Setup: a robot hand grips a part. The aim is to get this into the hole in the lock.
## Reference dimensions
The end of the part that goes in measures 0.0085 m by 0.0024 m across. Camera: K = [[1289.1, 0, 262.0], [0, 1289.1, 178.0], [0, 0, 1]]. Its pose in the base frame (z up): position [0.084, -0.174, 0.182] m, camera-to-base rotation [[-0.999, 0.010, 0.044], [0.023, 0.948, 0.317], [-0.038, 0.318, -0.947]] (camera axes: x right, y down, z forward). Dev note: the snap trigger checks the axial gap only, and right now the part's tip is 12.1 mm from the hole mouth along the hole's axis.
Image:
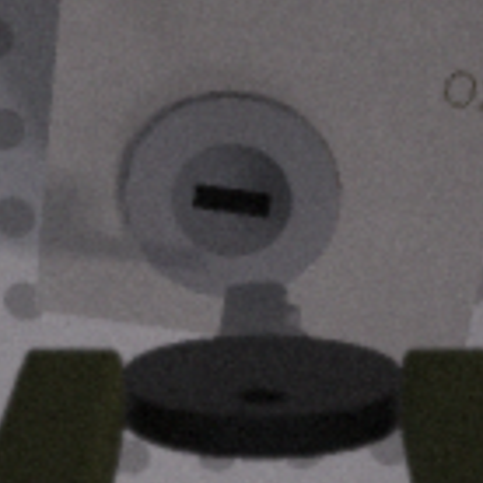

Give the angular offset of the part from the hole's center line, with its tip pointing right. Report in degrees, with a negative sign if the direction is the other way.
-0.3
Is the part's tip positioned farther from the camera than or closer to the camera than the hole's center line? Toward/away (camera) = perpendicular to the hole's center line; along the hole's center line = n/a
Farther
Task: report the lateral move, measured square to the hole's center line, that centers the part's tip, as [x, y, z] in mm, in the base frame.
[4.3, -6.7, 0.0]
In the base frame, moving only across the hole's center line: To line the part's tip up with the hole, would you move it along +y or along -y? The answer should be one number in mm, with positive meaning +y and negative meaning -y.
-6.7
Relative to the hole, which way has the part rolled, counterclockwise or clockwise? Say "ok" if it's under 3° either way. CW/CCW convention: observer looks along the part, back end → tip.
Counterclockwise
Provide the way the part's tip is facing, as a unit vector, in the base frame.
[0.03, 0.19, -0.98]
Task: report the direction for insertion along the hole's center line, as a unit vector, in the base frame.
[0.00, 0.00, -1.00]
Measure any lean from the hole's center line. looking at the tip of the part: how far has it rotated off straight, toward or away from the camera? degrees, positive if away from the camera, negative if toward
+10.9°
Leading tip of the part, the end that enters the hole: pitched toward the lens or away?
Away
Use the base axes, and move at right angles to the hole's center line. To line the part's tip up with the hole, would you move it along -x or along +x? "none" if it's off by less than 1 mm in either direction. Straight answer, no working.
+x
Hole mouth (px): [231, 200]
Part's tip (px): [265, 291]
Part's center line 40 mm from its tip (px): [262, 399]
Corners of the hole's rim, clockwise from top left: [195, 182], [271, 193], [268, 218], [192, 207]
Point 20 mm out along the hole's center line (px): [220, 264]
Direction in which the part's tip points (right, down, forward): [0.01, -0.14, 0.99]
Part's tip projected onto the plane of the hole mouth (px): [268, 251]
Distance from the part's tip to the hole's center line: 7.9 mm
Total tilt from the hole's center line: 10.9°
